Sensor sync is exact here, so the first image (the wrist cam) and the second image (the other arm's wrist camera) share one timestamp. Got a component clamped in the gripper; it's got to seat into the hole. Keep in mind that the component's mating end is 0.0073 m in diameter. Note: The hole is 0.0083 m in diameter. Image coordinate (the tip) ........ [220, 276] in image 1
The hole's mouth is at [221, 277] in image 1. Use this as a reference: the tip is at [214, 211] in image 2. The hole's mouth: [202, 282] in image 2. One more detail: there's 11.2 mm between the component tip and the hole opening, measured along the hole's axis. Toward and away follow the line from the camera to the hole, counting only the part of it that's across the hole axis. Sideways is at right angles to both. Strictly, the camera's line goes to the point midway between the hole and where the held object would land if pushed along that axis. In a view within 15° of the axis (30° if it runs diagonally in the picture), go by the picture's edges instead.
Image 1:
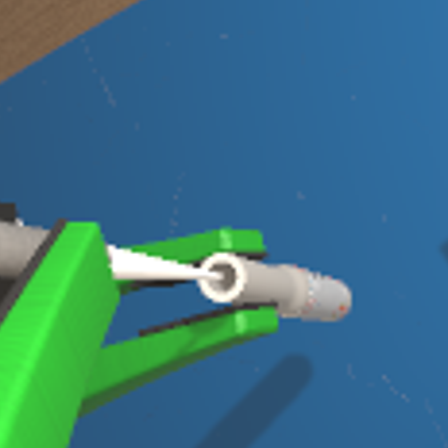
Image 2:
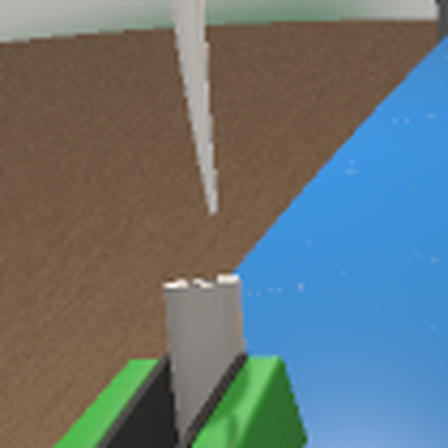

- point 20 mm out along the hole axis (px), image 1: [195, 271]
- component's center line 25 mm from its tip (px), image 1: [166, 270]
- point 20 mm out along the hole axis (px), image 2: [196, 159]
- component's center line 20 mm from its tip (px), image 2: [197, 92]
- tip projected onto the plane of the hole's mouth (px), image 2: [217, 279]
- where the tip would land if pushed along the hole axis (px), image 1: [233, 279]
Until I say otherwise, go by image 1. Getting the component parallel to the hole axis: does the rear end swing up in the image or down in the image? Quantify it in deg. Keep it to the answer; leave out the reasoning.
3° up
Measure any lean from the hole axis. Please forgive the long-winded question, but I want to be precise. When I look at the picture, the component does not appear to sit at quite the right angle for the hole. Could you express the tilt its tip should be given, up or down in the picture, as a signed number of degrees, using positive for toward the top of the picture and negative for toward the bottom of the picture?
-3°
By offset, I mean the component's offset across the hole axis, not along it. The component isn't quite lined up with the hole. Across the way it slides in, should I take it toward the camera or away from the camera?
away
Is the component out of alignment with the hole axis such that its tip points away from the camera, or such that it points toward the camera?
toward
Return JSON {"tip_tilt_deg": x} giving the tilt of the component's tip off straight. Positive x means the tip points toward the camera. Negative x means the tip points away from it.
{"tip_tilt_deg": 10}
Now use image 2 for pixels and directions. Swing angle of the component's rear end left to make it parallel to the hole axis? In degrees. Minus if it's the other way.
-7
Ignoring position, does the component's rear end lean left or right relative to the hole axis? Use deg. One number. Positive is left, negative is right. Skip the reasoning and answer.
7
